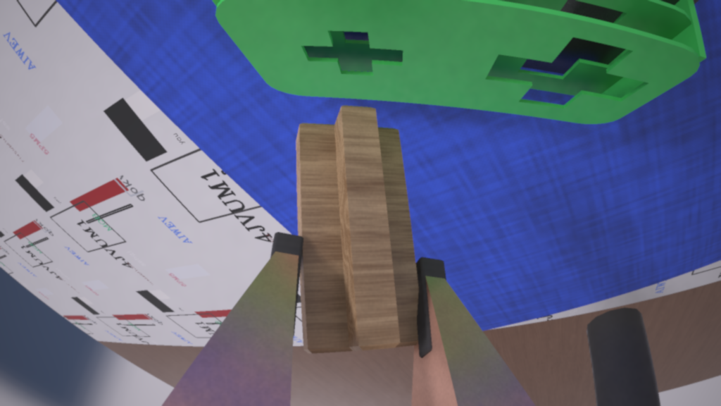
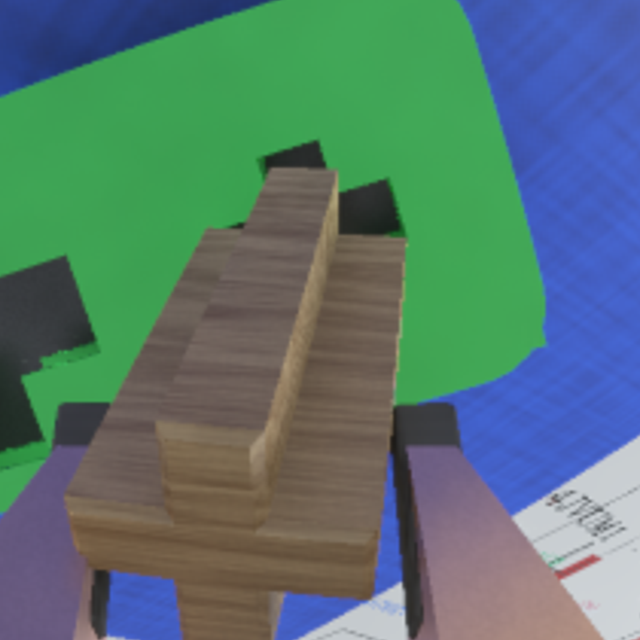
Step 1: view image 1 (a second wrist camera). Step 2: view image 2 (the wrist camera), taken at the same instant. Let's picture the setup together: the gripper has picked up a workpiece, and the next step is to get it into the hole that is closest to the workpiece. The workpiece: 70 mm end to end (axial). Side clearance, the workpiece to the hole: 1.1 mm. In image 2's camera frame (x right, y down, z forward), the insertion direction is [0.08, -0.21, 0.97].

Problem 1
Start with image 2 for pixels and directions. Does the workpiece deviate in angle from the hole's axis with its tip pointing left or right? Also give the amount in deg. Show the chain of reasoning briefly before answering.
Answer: Tip at x=306, y=258
50 mm back along its center line: x=251, y=442
If it were straight, that would be at x=296, y=329
The difference has a component of 46.1 px left
At about 8.6 px/mm, that's 46.1 / 8.6 = 5.4 mm
Its back end leans asin(5.4 / 50) = 6° that way, so its tip points right
=> 6° right
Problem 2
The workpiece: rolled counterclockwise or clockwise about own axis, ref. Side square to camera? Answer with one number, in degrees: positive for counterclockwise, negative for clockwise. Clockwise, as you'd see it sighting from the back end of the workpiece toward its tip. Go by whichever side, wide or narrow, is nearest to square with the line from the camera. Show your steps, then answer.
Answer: Across its tip, its midline runs from x=216, y=253 to x=398, y=263
Square to the camera, that would run from x=218, y=232 to x=393, y=284
So it's rolled about 15° counterclockwise
=> 15
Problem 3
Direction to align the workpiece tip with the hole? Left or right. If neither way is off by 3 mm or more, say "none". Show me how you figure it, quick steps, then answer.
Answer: Tip at x=306, y=258, hole at x=313, y=233
Gap along the axis ≈ 28.3 mm
Pushed straight in, it lands at x=309, y=235
Its miss has a component of 4.1 px left
Scale that way ≈ 5.09 px/mm
Offset = 4.1 / 5.09 = 0.8 mm
=> none
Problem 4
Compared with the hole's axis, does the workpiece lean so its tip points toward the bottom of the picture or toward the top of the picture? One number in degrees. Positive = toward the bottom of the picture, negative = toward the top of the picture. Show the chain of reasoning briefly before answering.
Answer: Tip at x=306, y=258
50 mm back along its center line: x=251, y=442
If it were straight, that would be at x=296, y=329
The difference has a component of 121.0 px toward the bottom of the picture
At about 8.21 px/mm, that's 121.0 / 8.21 = 14.7 mm
Its back end leans asin(14.7 / 50) = 17° that way, so its tip points toward the top of the picture
=> -17
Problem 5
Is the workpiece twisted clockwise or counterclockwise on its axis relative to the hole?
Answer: Clockwise
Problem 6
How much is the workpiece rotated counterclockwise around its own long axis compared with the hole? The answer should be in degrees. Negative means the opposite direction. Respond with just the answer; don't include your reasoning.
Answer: -18
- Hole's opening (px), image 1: x=352, y=55
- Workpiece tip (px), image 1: x=346, y=131
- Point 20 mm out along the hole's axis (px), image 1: x=346, y=108
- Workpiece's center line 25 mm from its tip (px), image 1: x=352, y=201
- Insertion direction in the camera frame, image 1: [0.10, -0.99, 0.09]
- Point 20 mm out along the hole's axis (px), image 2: x=312, y=249
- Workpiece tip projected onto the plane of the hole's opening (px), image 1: x=355, y=55
